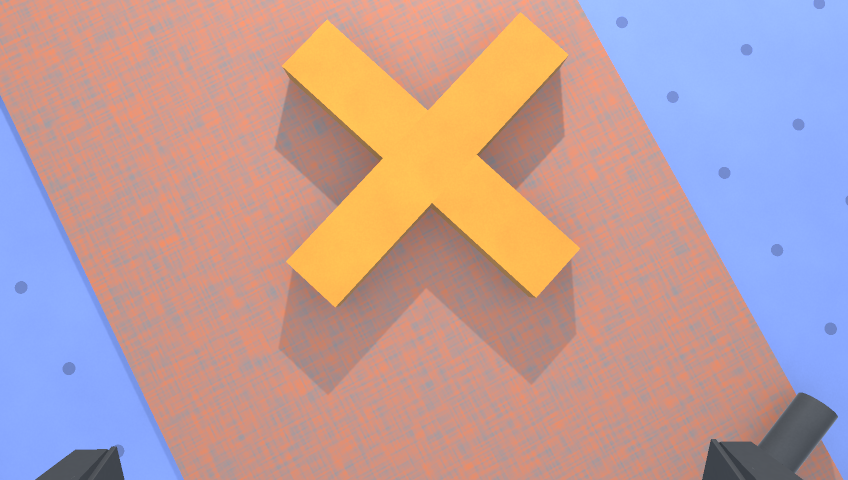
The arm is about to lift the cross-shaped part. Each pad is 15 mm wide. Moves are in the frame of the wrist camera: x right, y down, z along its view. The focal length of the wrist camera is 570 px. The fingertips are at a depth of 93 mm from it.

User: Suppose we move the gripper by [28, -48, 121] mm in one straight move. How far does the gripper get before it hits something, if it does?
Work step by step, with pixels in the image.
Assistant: Path of the gripper's tip: [416, 479] to [496, 217]
Height above the table: 158 mm to 42 mm
Nothing is in the way.
Answer: All the way

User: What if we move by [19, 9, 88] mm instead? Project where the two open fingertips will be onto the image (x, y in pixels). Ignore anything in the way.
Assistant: [330, 392] and [626, 389]

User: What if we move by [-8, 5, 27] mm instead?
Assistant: [155, 451] and [601, 446]

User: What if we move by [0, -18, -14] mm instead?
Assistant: [70, 395] and [753, 388]
